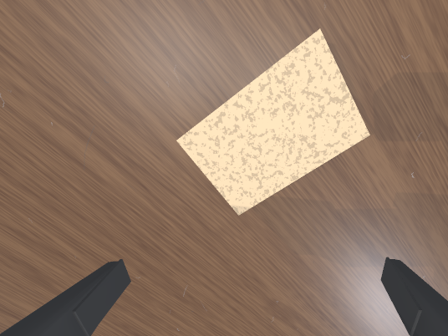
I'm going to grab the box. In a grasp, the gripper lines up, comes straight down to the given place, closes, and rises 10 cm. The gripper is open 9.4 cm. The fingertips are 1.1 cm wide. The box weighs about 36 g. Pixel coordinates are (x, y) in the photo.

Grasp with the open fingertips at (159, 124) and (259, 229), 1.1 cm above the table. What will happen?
It slips out as the fingers close.
